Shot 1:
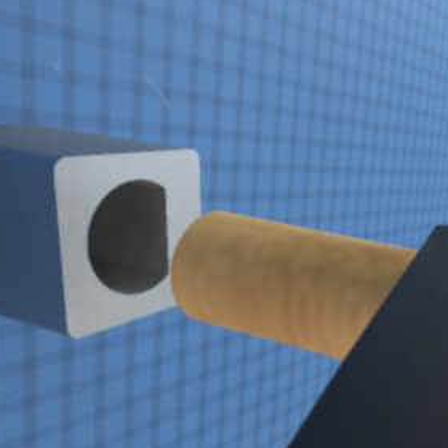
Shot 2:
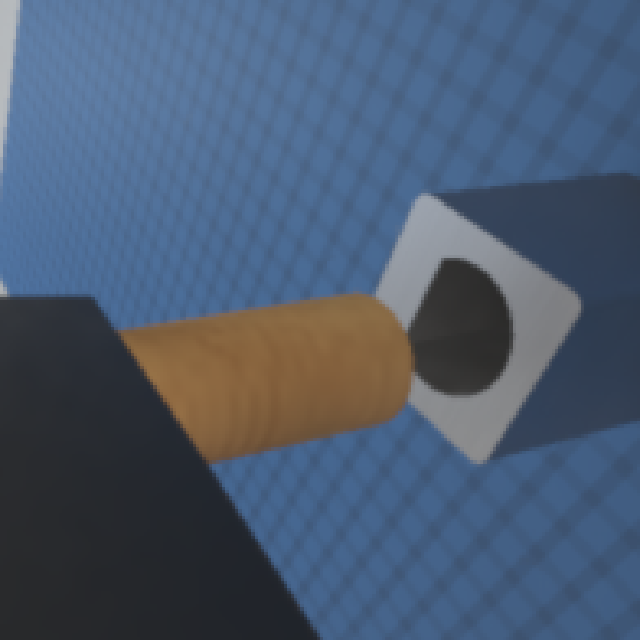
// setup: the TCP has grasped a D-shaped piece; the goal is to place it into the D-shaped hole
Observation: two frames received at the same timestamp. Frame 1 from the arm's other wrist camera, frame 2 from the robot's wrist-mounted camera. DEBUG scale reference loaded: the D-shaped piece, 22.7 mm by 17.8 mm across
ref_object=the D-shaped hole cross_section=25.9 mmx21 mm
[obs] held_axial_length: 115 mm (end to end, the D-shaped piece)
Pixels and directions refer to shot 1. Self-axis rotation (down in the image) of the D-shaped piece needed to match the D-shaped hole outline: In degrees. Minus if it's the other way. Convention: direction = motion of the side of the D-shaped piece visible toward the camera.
-12.6
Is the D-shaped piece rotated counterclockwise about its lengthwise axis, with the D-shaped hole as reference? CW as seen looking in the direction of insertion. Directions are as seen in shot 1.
Yes
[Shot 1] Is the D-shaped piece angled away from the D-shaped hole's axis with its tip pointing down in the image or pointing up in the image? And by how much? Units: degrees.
Up, 0.4 degrees
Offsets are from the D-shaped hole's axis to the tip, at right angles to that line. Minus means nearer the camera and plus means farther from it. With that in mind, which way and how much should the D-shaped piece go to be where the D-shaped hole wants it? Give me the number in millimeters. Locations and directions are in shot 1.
+3.9 mm
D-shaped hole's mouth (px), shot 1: (138, 237)
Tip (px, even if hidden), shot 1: (209, 265)
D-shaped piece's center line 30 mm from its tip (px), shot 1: (334, 294)
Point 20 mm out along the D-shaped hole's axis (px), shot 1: (211, 253)
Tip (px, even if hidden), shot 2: (366, 358)
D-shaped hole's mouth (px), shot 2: (450, 327)
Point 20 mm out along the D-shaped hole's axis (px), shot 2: (363, 344)
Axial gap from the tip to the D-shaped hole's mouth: 23.5 mm
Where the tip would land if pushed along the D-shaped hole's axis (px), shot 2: (470, 338)
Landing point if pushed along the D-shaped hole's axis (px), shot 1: (122, 245)
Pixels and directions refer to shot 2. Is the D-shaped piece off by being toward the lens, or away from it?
Toward the lens, 3.8 mm.
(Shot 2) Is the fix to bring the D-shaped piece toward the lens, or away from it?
Away from the lens, 3.8 mm.
